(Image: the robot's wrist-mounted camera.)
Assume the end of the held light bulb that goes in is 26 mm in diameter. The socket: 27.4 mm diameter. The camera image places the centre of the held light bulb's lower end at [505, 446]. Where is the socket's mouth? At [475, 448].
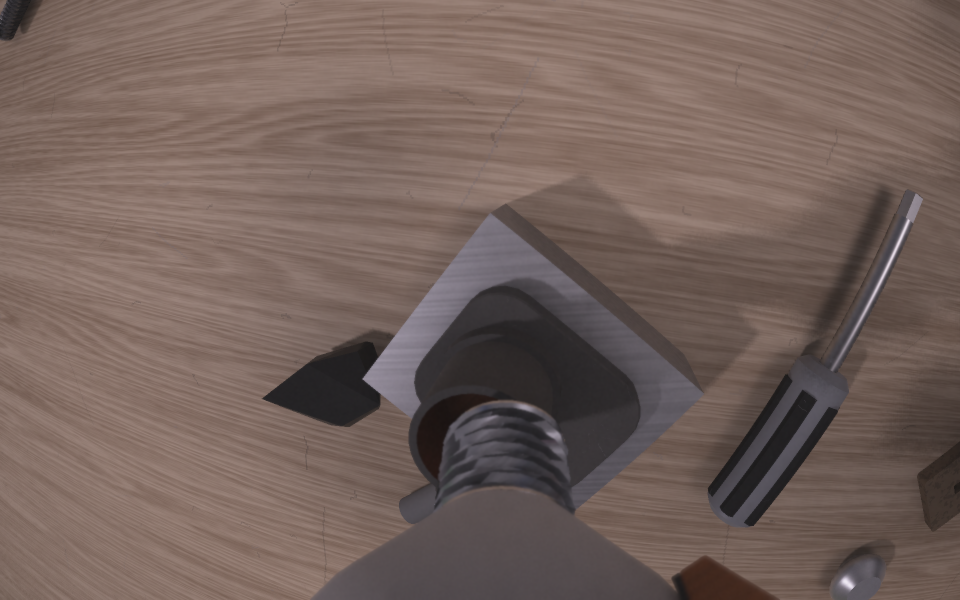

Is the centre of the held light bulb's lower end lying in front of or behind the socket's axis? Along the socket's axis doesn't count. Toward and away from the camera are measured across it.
in front
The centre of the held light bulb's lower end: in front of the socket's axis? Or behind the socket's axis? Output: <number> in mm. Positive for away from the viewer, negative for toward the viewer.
-5.2
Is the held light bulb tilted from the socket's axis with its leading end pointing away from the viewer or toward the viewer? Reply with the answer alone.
toward
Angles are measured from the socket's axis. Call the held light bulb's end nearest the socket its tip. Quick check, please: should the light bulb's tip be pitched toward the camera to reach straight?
No
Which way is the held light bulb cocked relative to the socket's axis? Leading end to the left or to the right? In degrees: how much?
left, 9°
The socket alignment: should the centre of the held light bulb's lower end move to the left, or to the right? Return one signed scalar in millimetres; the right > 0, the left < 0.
-6.0
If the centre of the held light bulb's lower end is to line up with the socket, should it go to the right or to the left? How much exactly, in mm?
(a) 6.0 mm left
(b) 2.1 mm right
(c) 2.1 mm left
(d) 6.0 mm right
a
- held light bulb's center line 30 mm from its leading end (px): [502, 559]
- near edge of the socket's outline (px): [491, 396]
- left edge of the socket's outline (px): [417, 429]
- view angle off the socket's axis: 34°
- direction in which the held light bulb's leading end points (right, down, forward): [0.06, -0.40, 0.91]
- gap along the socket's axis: 3.6 mm
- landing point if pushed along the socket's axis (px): [507, 437]
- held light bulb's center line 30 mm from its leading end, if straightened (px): [479, 541]
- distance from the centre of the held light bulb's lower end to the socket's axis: 8.0 mm
